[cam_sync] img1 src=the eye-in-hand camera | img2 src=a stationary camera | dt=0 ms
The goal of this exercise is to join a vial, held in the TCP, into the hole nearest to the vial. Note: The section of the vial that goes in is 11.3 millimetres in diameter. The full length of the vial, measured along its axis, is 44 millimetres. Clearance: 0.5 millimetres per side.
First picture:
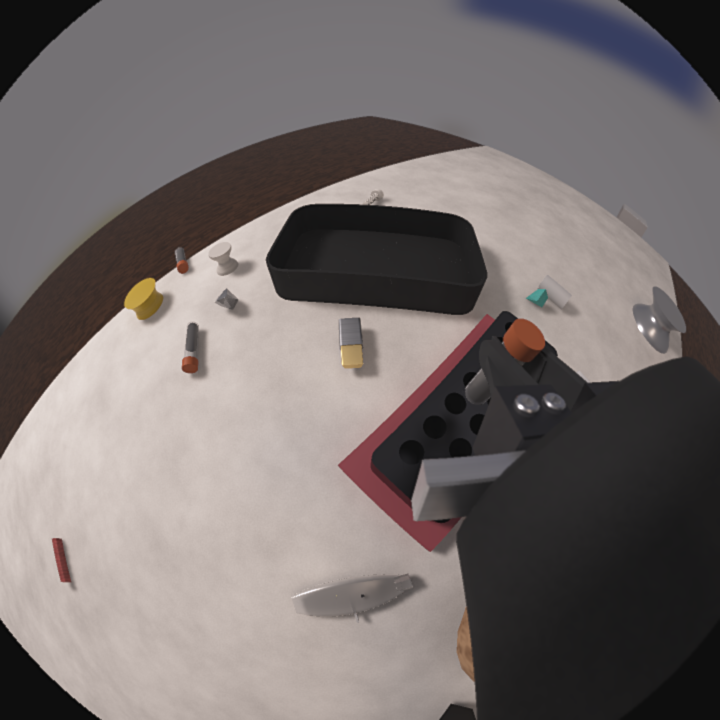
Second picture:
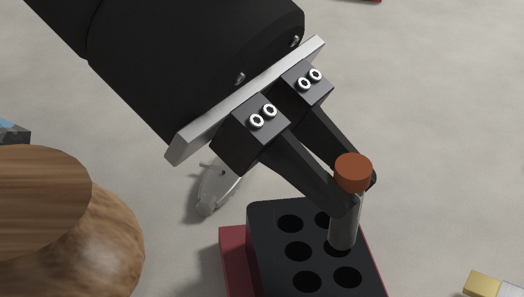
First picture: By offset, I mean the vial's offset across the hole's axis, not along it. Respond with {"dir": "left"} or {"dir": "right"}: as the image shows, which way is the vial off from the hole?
{"dir": "right"}
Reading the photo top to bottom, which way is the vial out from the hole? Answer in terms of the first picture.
Toward the bottom
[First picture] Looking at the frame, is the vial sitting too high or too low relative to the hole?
Too low
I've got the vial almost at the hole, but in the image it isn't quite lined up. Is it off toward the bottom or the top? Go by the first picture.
bottom
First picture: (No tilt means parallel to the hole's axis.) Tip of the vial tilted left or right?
Left
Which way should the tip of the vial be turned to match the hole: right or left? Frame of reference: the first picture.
Right
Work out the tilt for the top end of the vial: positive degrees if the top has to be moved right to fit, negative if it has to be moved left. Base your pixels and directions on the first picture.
-7°
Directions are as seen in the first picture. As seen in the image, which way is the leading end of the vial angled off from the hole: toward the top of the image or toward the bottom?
bottom
